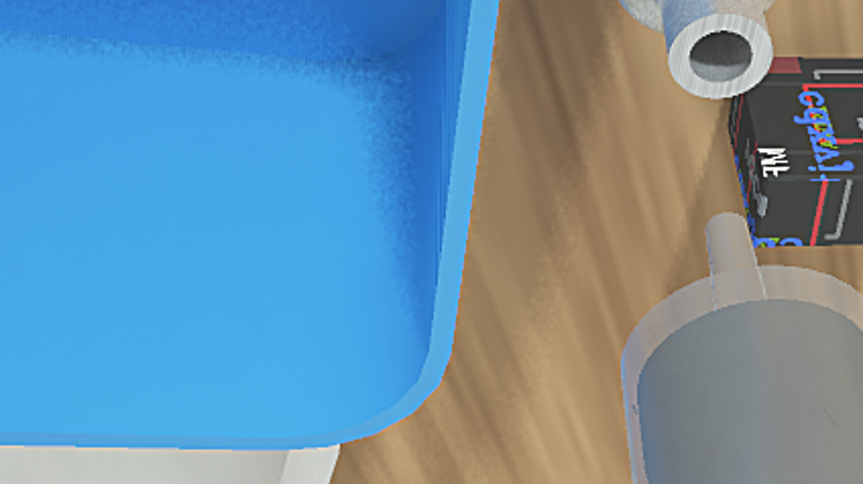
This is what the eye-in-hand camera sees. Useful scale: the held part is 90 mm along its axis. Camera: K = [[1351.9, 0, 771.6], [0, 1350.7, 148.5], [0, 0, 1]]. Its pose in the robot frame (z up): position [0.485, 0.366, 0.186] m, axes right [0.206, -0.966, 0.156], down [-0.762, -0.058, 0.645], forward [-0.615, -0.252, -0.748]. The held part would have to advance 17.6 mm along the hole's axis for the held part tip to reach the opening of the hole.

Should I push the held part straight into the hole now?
Not yet. Move the held part 2 mm to the right and 3 mm toward the viewer. Then guide it straight in.
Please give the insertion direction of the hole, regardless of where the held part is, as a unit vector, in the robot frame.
[0.00, 0.00, -1.00]
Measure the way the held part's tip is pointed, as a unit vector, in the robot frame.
[0.00, 0.01, -1.00]
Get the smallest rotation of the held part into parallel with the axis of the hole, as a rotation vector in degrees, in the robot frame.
[0, 0, 0]
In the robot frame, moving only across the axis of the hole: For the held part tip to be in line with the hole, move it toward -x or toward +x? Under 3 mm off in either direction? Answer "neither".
+x
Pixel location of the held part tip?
(726, 227)
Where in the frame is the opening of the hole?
(720, 57)
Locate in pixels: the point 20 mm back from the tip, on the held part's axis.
(766, 427)
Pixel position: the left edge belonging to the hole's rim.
(689, 63)
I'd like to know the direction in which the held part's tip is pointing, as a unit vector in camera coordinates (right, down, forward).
[-0.16, -0.64, 0.75]
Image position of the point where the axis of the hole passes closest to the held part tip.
(749, 190)
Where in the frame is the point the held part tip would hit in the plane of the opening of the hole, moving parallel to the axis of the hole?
(700, 92)
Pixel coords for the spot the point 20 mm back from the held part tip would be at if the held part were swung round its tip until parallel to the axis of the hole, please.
(764, 428)
